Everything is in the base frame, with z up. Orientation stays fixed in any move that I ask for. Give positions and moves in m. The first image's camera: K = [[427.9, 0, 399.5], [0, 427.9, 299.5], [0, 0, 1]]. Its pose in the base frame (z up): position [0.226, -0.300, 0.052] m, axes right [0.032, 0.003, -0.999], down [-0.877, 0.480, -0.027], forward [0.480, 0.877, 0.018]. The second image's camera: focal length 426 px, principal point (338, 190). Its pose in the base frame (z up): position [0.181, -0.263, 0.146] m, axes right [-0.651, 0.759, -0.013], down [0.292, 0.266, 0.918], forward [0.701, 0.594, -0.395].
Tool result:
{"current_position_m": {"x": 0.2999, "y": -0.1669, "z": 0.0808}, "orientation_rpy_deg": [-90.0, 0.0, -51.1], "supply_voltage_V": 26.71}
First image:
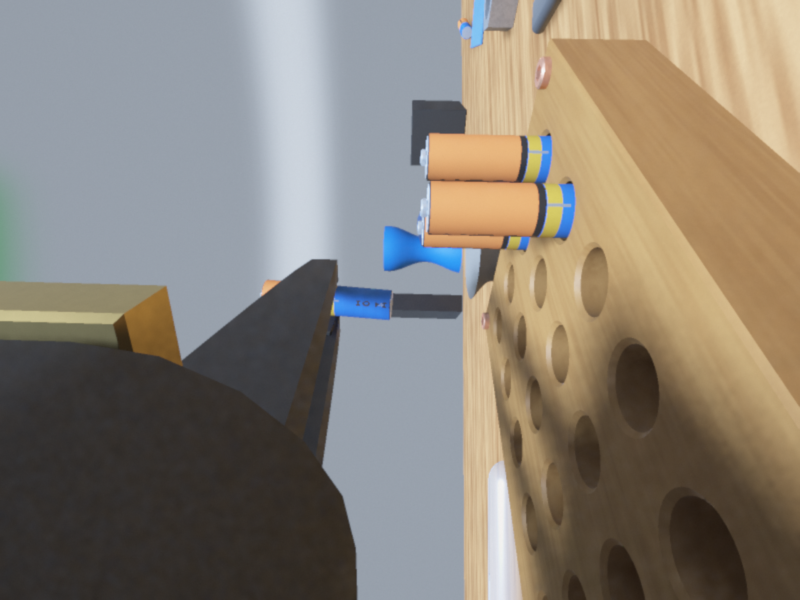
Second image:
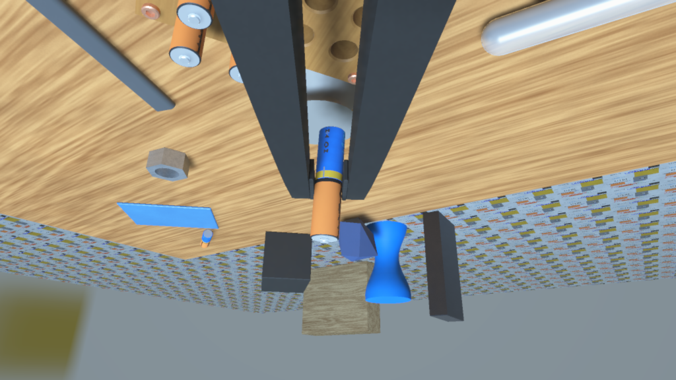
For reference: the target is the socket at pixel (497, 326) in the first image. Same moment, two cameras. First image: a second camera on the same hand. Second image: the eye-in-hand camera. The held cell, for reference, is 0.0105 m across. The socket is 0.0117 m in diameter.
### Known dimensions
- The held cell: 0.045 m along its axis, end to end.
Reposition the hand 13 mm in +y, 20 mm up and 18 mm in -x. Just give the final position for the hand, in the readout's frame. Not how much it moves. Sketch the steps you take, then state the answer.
Now at {"x": 0.2999, "y": -0.1669, "z": 0.0808}
Move by {"x": -0.0180, "y": 0.0130, "z": 0.0200}
x: 0.2999 - 0.0180 = 0.2819
y: -0.1669 + 0.0130 = -0.1539
z: 0.0808 + 0.0200 = 0.1008
So: {"x": 0.2819, "y": -0.1539, "z": 0.1008}
